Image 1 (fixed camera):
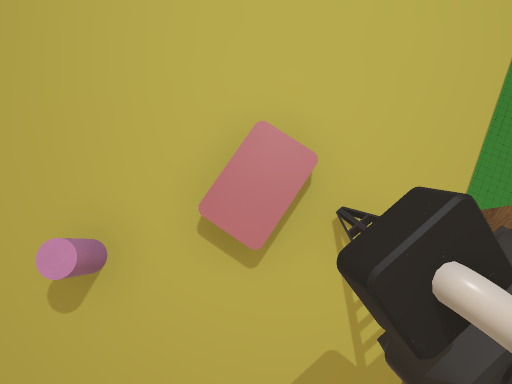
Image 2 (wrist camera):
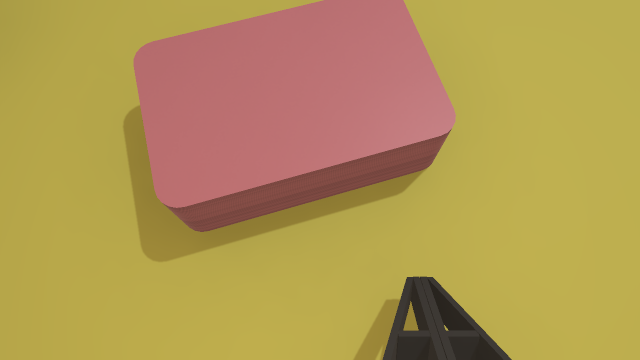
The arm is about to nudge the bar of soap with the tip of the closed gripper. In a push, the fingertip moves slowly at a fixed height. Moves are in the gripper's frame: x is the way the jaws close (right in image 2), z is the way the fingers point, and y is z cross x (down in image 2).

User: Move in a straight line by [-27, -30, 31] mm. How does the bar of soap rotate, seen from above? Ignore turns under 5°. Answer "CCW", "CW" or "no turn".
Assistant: no turn
